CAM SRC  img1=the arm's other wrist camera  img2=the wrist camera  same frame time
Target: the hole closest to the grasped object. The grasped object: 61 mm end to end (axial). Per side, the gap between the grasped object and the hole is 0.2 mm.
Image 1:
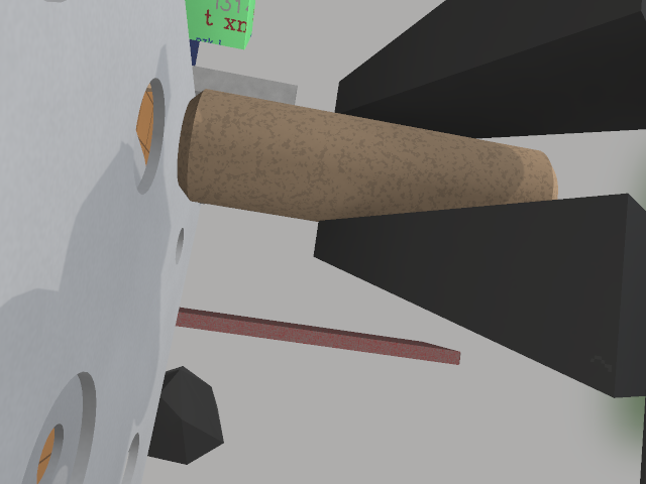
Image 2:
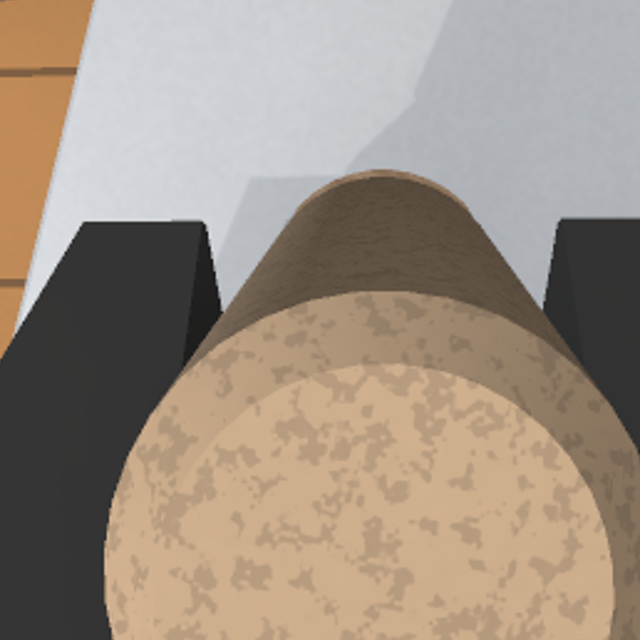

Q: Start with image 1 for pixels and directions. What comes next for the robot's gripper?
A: It's lined up and straight, so slide it straight in.
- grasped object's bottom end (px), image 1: (187, 143)
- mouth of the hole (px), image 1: (150, 137)
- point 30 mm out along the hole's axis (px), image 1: (329, 168)
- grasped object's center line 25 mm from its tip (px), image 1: (335, 169)
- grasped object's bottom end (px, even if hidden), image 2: (382, 294)
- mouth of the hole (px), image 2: (382, 284)
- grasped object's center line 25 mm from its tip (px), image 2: (383, 359)
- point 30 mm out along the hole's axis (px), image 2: (383, 358)
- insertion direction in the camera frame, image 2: [-0.01, -0.03, 1.00]
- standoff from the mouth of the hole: 5.9 mm
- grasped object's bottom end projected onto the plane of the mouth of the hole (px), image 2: (382, 283)
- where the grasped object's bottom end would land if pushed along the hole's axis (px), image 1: (150, 137)
